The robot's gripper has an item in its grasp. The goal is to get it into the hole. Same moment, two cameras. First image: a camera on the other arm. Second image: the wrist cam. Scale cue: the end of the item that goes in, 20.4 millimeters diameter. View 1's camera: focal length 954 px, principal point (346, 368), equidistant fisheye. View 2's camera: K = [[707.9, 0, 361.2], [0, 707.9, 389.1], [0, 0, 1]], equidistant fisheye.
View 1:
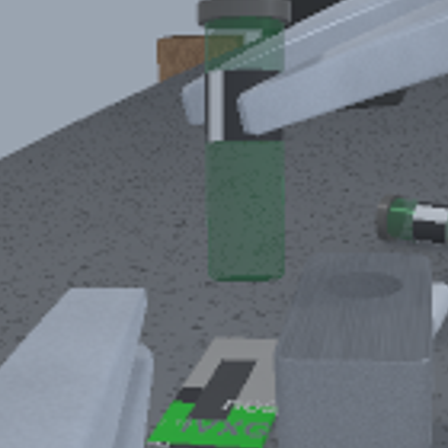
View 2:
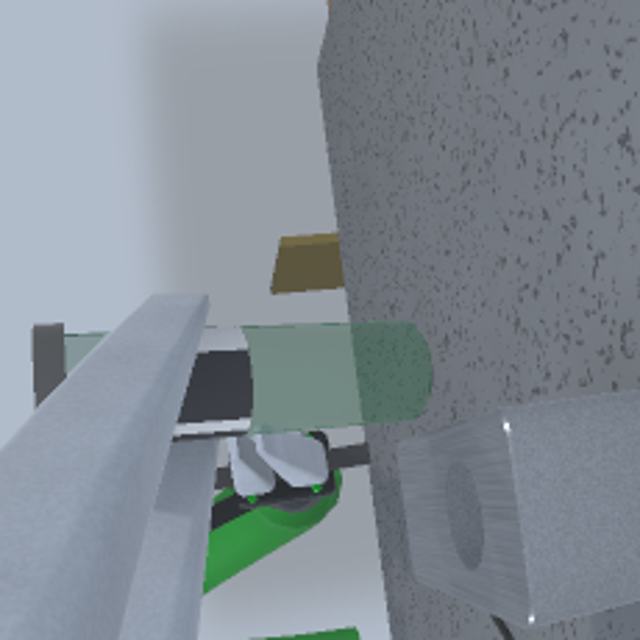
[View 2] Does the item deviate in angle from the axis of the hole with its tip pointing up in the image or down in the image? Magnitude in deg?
Down, 1°
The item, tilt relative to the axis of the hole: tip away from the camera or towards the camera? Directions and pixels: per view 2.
Away
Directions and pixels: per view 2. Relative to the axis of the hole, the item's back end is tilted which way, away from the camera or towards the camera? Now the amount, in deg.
Towards, 13°
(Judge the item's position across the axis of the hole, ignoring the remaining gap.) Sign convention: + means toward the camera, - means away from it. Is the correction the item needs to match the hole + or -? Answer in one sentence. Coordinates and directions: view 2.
The correction is +.
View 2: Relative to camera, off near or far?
Far
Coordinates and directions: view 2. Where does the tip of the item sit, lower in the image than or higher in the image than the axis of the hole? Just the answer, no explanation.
Higher
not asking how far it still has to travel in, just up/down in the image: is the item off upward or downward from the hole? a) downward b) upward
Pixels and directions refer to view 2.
b
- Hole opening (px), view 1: (362, 284)
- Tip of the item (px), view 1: (246, 278)
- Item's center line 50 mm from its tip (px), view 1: (244, 90)
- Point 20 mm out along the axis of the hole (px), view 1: (362, 213)
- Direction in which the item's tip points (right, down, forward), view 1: [0.01, 0.98, 0.19]
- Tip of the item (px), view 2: (410, 370)
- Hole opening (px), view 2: (463, 514)
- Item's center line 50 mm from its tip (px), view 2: (165, 385)
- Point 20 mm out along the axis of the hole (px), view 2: (362, 531)
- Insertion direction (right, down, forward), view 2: [0.98, -0.11, 0.19]
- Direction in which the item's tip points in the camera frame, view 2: [0.91, -0.06, 0.41]
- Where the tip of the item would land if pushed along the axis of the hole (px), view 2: (430, 368)
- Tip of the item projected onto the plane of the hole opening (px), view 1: (247, 293)
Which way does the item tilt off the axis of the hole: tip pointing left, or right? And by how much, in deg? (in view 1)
Left, 1°
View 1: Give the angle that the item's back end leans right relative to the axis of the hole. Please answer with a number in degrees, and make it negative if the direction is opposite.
+1
